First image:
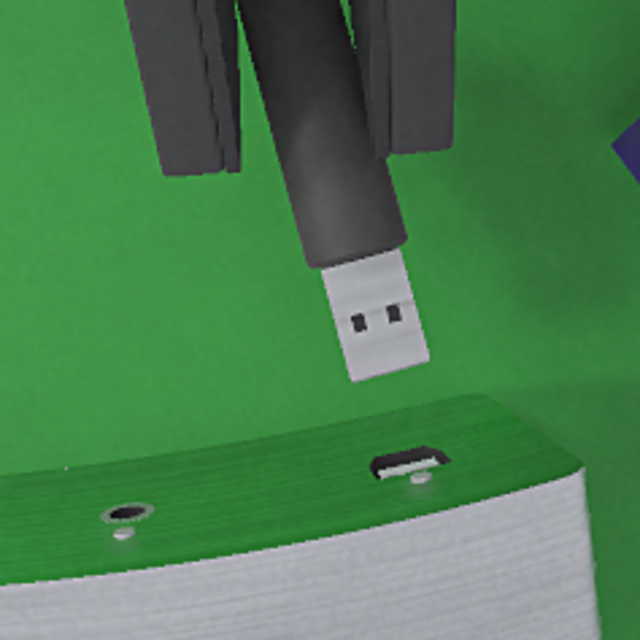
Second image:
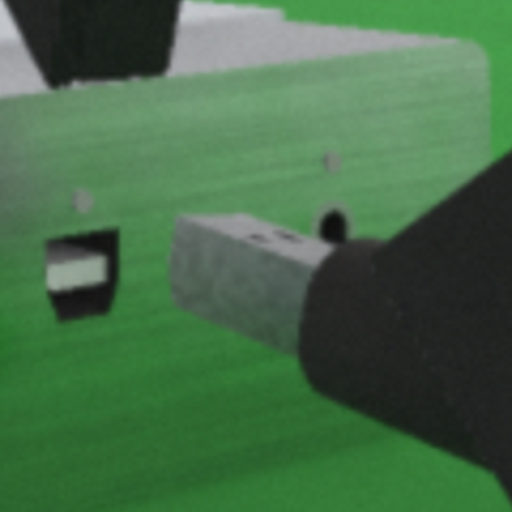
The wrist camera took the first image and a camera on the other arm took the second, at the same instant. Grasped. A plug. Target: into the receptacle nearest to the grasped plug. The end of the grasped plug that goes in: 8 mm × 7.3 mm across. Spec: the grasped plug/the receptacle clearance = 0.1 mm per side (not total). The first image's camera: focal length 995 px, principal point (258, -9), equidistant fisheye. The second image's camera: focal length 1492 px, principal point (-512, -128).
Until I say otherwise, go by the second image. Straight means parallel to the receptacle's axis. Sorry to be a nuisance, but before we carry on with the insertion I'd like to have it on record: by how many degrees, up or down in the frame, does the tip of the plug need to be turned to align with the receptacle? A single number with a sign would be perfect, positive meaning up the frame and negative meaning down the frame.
-4.6°
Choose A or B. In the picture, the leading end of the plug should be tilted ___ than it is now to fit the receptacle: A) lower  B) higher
A
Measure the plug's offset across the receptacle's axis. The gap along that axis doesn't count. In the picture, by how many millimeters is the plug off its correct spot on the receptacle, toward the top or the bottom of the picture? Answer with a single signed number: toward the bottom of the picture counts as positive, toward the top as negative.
-4 mm
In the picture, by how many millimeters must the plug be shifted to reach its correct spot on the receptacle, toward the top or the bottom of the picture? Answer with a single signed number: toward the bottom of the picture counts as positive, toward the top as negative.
+4 mm
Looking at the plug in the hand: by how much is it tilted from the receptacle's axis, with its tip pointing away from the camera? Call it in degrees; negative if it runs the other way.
-6.7
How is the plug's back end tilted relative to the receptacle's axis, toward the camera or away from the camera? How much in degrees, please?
Away, 6.7°
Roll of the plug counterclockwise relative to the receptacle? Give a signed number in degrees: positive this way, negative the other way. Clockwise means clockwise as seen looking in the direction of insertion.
-7.7
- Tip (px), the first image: (389, 368)
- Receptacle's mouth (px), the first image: (406, 460)
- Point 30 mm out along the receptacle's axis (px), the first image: (361, 192)
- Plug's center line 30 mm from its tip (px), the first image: (312, 89)
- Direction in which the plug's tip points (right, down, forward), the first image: [0.25, 0.93, -0.26]
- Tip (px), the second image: (201, 258)
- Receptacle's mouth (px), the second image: (83, 275)
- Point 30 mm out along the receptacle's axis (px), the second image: (406, 385)
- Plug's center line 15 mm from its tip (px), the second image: (384, 330)
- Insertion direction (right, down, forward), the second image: [-0.37, 0.00, 0.93]
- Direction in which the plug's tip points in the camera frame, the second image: [-0.44, -0.11, 0.89]
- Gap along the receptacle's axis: 12 mm
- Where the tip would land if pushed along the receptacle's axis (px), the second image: (90, 226)
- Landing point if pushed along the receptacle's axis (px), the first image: (406, 474)
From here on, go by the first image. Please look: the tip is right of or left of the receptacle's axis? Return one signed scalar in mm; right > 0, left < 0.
0
